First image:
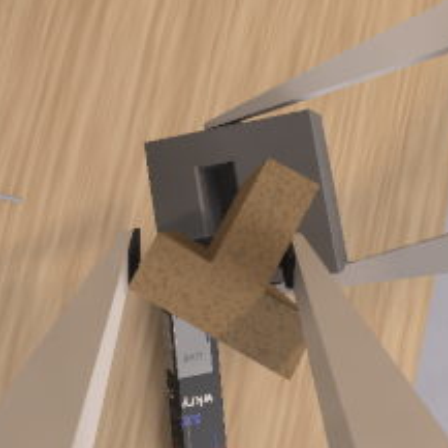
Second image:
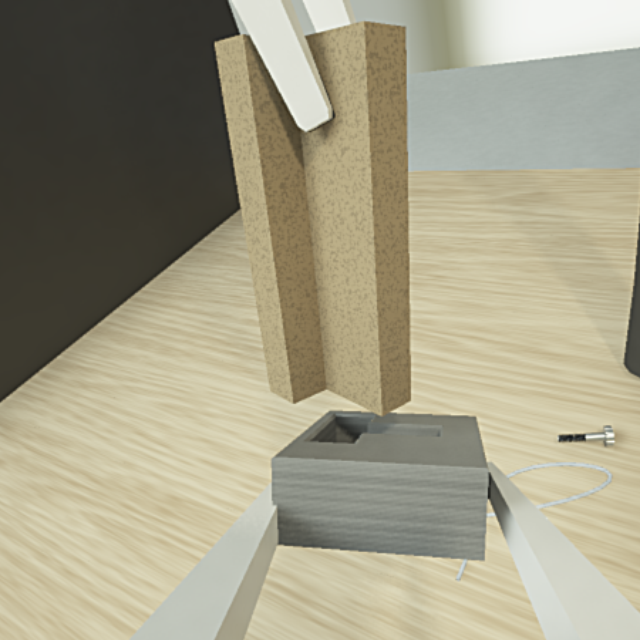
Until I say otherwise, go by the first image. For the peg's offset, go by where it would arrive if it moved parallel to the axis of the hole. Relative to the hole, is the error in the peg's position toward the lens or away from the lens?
Toward the lens
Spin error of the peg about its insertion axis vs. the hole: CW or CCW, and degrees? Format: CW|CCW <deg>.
CW 38
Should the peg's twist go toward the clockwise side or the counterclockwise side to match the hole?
counterclockwise
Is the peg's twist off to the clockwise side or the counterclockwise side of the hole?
clockwise
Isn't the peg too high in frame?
No
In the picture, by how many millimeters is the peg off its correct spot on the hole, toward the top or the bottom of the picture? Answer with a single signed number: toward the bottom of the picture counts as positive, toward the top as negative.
+9 mm
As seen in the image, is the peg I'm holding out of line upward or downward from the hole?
downward
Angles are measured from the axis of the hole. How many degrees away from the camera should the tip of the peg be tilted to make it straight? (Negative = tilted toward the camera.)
-19°
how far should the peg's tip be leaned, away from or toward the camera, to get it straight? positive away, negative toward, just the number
-19°
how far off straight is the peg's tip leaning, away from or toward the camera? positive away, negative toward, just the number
+19°
